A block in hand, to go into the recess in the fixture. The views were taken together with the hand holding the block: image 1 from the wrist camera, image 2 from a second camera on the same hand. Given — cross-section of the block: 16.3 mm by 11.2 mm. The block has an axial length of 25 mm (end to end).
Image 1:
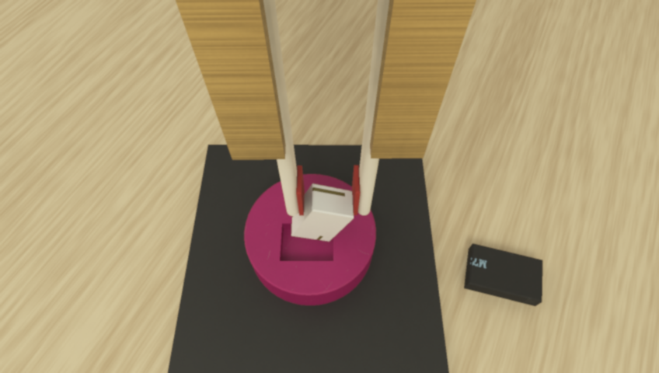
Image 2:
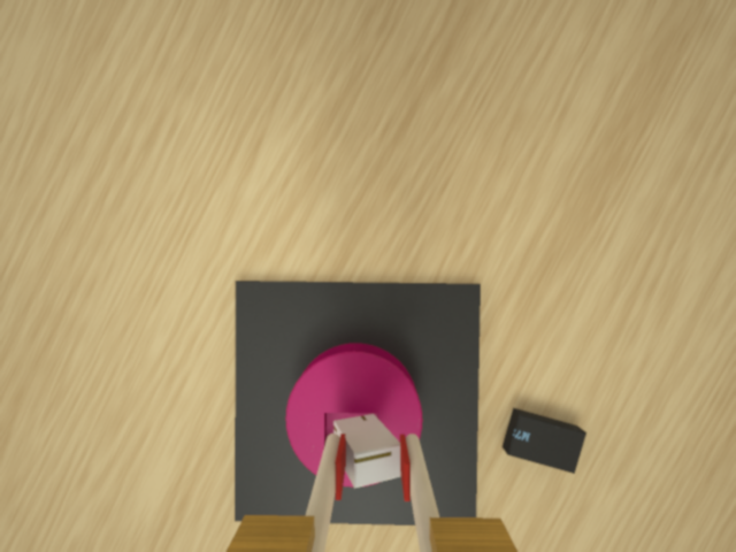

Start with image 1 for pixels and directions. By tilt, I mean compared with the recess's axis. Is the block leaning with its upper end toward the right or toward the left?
Its upper end is leaning toward the right.

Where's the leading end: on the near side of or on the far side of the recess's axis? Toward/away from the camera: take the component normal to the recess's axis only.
far side

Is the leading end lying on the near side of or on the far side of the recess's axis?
far side

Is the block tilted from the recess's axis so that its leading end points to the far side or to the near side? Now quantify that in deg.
far side, 3°

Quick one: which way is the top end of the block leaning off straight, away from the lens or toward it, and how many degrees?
Toward the lens, 3°
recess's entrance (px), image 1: (307, 241)
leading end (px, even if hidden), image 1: (310, 226)
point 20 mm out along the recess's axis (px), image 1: (304, 221)
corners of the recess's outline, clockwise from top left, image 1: (282, 223), (333, 223), (333, 261), (279, 261)
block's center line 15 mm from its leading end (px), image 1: (323, 211)
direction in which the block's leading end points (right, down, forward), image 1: [-0.37, 0.46, 0.81]
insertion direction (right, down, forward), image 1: [0.00, 0.50, 0.87]
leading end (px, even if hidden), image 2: (353, 430)
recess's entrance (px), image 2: (351, 433)
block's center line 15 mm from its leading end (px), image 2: (367, 450)
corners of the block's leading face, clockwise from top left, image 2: (335, 421), (371, 414), (371, 440), (335, 447)
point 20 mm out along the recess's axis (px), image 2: (347, 461)
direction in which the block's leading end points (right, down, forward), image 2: [-0.36, -0.03, 0.93]
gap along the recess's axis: 6.2 mm
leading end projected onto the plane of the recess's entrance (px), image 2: (354, 423)
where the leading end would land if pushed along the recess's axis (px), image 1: (311, 232)
